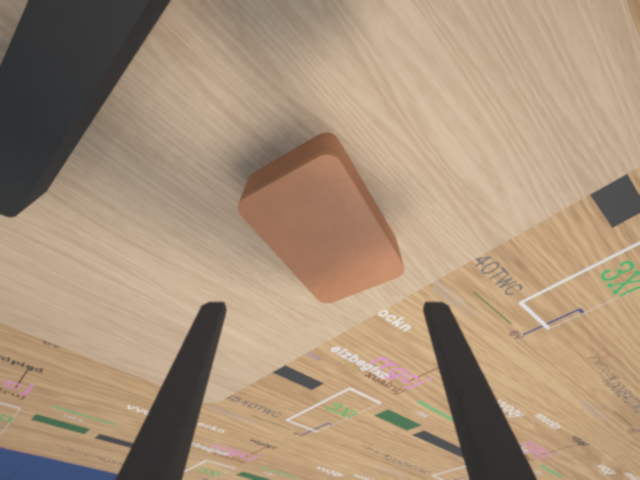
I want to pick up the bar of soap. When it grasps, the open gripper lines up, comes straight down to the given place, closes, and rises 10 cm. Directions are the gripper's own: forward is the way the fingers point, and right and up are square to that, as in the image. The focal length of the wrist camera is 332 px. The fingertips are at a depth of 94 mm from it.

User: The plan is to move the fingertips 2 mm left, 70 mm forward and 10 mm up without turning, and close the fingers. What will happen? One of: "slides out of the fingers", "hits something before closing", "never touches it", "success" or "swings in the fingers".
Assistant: slides out of the fingers

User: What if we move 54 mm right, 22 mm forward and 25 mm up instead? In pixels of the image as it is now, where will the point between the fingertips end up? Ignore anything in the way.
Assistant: [512, 187]

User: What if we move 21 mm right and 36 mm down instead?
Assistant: [385, 372]

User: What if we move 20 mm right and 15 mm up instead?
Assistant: [404, 266]

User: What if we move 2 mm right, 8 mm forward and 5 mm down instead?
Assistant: [329, 296]

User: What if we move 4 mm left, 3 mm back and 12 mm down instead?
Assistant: [309, 339]

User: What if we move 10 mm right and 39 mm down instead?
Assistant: [353, 376]

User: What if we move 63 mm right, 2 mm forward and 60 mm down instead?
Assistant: [482, 399]
